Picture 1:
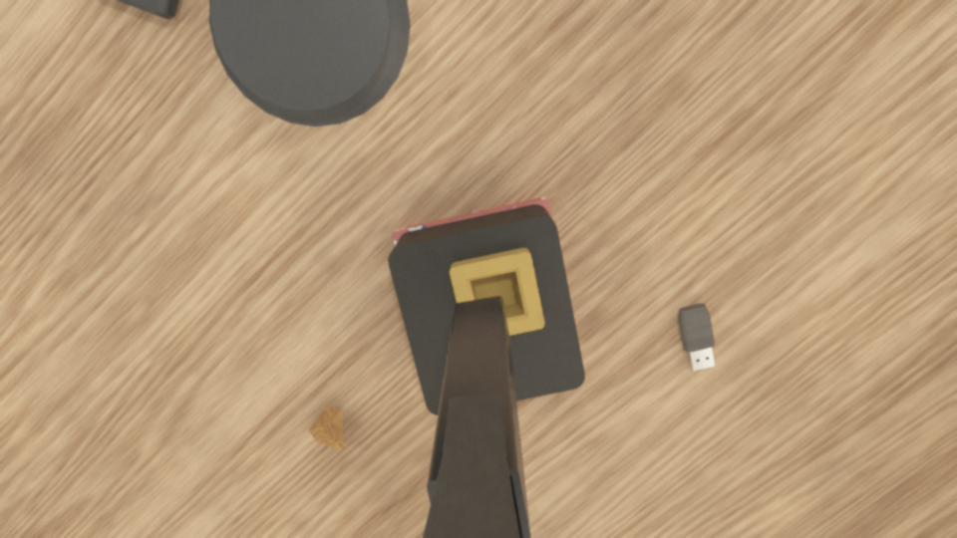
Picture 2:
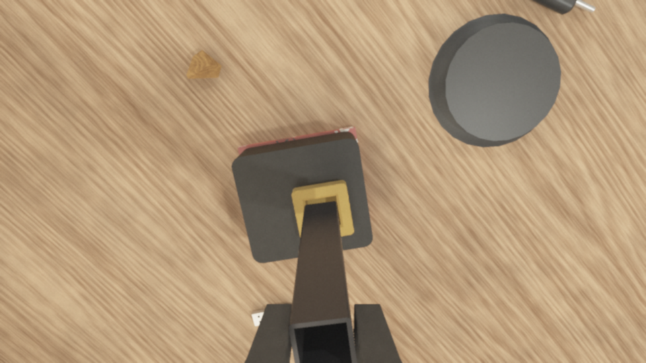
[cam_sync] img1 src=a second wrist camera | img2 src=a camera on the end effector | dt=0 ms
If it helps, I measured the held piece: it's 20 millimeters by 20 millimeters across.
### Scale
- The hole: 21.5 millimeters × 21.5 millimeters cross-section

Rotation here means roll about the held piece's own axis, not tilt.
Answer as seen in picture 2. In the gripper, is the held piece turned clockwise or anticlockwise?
Anticlockwise
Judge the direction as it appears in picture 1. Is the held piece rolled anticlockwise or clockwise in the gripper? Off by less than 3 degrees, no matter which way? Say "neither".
Anticlockwise
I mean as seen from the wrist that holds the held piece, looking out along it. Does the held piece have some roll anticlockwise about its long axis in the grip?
Yes
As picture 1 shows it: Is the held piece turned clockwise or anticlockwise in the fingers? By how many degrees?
Anticlockwise, 8 degrees
